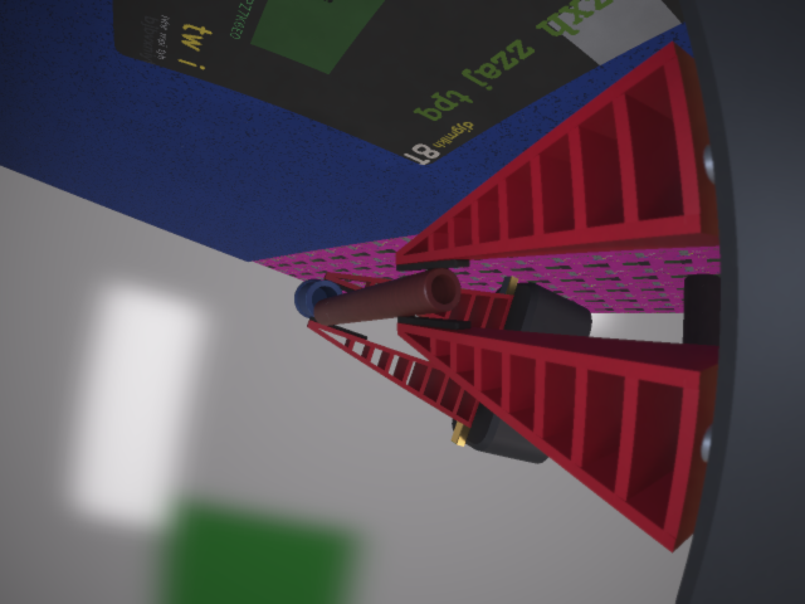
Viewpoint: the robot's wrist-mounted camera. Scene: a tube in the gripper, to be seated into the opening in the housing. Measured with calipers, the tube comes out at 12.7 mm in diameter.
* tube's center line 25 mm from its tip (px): (346, 308)
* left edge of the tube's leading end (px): (313, 312)
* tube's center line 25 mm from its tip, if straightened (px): (338, 314)
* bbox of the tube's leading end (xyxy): [313, 298, 338, 325]

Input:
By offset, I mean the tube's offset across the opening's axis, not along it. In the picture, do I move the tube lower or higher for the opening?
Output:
Move it higher in the picture.

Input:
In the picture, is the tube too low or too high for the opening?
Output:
It's too low in the picture.
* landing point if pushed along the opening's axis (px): (325, 312)
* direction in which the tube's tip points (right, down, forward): [-0.49, 0.09, 0.87]
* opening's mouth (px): (325, 299)
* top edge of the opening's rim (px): (325, 285)

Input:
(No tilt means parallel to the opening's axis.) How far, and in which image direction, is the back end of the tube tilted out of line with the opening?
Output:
8° to the right

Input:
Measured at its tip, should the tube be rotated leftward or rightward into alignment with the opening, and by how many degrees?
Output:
Rightward, 8°

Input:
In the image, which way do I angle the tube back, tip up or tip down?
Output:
Tip up

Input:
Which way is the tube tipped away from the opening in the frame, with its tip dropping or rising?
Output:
dropping
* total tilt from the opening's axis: 10°
